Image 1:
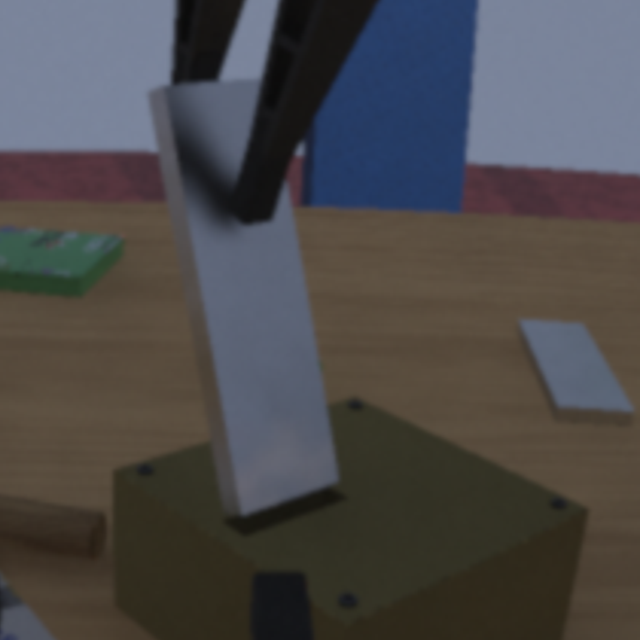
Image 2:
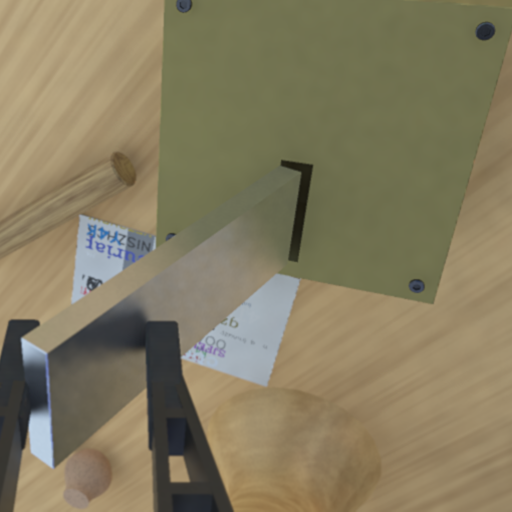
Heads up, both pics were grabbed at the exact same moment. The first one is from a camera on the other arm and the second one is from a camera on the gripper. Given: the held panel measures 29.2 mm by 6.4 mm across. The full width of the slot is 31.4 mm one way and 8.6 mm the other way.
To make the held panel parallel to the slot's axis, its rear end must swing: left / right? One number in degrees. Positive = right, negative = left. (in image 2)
20
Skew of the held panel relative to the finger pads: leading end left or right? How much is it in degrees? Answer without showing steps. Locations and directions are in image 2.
right, 39°
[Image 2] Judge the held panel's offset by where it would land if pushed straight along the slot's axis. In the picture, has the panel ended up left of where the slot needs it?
Yes
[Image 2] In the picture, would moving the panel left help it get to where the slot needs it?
No
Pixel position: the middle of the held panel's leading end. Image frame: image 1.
[283, 498]
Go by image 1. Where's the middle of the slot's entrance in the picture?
[286, 509]
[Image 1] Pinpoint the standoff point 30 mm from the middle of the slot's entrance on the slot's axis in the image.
[294, 387]
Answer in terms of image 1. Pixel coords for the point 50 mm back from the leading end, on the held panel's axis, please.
[244, 280]
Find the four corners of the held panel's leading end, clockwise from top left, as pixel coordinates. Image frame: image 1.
[224, 514], [320, 481], [338, 482], [242, 516]
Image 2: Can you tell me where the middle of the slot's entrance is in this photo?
[289, 212]
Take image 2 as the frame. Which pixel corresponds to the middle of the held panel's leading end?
[283, 216]
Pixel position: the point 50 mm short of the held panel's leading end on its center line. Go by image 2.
[178, 297]
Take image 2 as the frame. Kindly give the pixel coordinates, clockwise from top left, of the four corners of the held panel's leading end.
[280, 165], [301, 172], [287, 263], [267, 255]
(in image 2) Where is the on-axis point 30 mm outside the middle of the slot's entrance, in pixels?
[272, 269]
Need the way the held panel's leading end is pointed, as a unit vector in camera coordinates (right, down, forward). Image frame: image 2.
[0.64, -0.38, 0.67]
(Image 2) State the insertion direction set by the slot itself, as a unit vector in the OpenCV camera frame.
[0.33, -0.47, 0.82]
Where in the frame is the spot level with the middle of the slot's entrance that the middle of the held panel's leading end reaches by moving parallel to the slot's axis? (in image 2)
[285, 212]
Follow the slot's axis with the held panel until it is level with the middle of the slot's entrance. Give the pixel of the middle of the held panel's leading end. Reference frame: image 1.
[282, 507]
